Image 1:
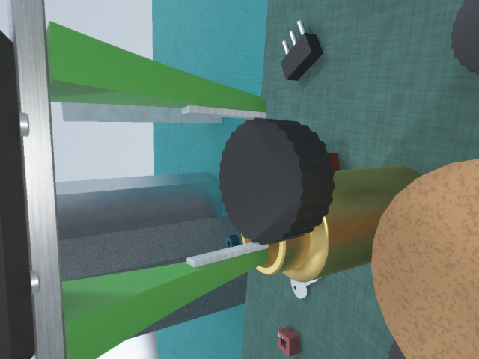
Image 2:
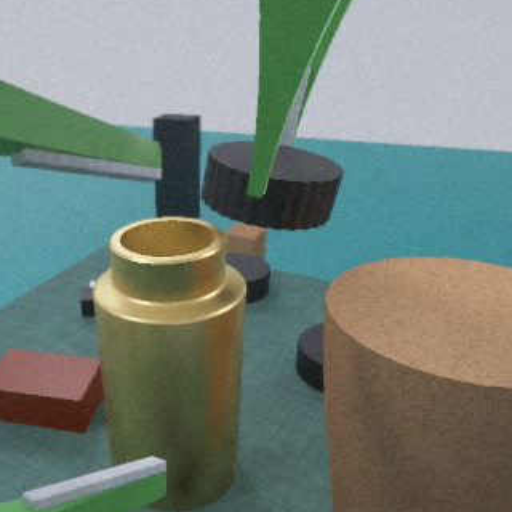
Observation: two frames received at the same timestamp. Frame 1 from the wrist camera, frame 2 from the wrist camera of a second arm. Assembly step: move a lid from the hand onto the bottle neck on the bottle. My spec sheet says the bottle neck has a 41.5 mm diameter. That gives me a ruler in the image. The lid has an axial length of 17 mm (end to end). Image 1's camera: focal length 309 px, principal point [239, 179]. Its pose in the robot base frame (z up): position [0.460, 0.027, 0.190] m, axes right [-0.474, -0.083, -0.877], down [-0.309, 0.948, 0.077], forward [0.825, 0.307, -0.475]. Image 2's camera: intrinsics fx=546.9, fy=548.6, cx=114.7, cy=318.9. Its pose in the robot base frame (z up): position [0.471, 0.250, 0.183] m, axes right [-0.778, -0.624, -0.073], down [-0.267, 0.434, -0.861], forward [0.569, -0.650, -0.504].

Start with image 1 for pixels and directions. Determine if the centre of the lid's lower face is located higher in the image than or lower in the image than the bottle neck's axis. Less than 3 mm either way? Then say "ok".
higher
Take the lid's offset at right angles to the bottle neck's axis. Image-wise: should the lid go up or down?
Down
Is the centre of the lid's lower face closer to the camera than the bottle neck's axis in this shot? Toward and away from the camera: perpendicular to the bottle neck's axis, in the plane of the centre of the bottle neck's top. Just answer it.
yes
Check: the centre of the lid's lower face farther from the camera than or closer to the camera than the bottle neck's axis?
closer
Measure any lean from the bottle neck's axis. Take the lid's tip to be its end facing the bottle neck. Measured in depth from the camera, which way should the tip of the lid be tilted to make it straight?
Toward the camera
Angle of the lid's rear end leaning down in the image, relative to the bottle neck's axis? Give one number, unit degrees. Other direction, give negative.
1
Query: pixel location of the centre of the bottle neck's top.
[259, 233]
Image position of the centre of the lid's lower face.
[285, 179]
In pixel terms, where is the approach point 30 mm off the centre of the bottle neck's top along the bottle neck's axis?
[204, 244]
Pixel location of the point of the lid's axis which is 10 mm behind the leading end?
[267, 180]
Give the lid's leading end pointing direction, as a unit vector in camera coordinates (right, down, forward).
[0.79, -0.06, 0.61]
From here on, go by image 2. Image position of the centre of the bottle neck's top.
[167, 237]
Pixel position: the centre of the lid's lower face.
[264, 204]
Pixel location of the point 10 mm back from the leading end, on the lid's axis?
[270, 178]
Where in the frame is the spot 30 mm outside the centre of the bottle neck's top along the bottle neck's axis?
[164, 151]
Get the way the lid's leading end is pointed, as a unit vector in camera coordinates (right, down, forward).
[-0.08, 0.84, 0.54]
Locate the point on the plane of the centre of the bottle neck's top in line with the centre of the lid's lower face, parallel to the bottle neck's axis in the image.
[263, 214]
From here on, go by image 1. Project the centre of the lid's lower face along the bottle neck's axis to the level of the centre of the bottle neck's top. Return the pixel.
[293, 178]
